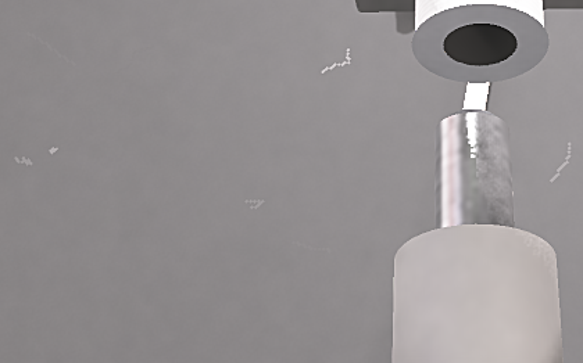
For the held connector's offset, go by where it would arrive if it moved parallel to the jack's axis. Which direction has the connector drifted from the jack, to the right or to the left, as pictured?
It has drifted to the left.
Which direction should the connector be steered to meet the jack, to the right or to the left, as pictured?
It should be steered to the right.
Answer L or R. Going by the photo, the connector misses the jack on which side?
L
